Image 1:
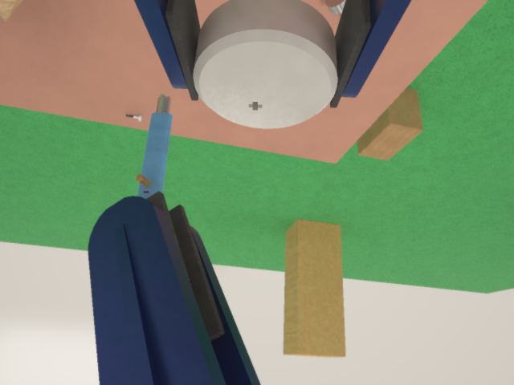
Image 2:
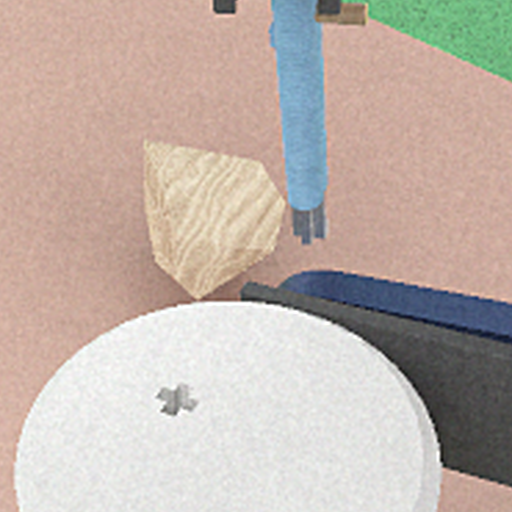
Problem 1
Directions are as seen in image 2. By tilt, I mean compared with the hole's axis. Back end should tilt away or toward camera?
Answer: toward
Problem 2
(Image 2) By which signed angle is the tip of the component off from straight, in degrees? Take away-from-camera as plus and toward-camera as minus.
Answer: -3°
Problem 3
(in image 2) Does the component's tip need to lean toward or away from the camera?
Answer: It needs to lean away from the camera.
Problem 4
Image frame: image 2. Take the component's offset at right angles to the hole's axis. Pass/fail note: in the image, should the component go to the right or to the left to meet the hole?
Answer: To the left
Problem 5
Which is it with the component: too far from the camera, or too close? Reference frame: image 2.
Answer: Too far from the camera, 25.5 mm.
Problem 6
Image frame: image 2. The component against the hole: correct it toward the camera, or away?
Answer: toward the camera
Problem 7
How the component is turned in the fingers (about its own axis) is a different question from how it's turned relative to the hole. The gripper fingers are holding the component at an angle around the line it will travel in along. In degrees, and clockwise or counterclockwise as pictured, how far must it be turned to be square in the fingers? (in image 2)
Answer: 13 degrees, counterclockwise
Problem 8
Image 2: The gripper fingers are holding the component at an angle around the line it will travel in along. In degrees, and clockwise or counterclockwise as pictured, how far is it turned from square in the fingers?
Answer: 13 degrees, clockwise
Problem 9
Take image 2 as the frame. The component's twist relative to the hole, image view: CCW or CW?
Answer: CCW
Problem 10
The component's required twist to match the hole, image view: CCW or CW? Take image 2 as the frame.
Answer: CW
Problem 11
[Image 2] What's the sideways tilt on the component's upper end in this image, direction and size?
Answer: Left, 5°
